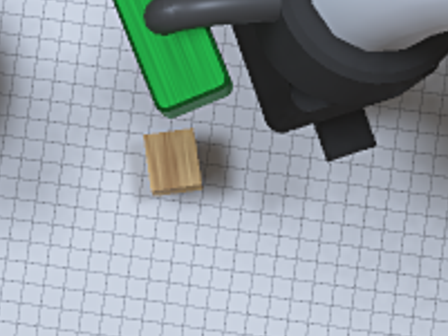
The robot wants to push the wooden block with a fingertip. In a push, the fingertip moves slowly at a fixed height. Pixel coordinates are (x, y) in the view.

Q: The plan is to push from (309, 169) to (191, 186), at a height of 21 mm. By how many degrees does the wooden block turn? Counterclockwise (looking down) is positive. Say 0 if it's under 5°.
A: -24
